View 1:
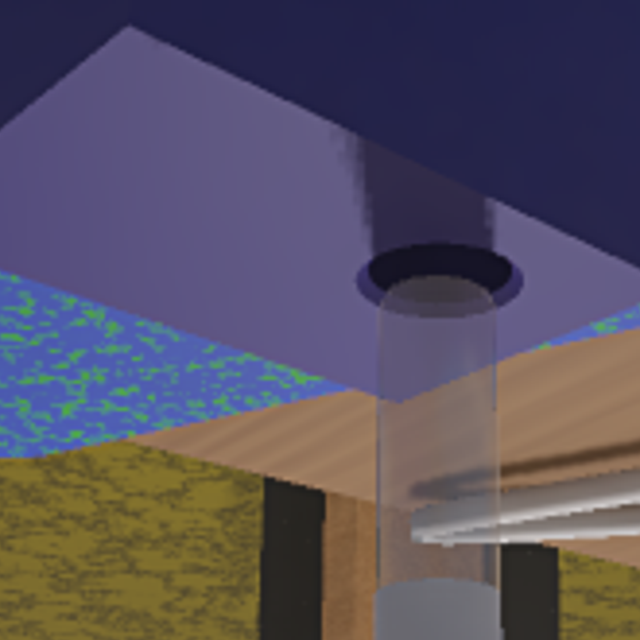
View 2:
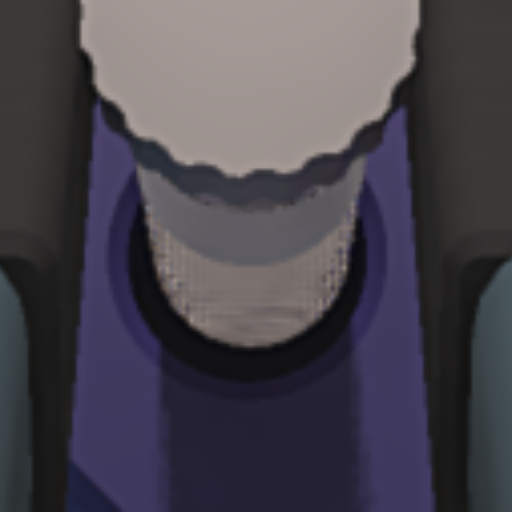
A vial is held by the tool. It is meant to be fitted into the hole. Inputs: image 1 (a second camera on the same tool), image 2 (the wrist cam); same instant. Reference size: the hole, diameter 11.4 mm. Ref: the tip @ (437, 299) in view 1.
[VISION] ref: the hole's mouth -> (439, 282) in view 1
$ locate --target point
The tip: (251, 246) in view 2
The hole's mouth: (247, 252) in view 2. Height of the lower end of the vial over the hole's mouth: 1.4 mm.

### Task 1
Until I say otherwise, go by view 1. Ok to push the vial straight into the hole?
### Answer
Yes. It's lined up and straight, so guide it straight in.
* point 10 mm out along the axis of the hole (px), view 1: (439, 401)
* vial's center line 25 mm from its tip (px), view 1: (437, 611)
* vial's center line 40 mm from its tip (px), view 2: (250, 56)
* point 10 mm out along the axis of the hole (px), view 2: (247, 215)
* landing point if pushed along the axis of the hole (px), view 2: (251, 251)
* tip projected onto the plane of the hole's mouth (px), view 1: (437, 282)
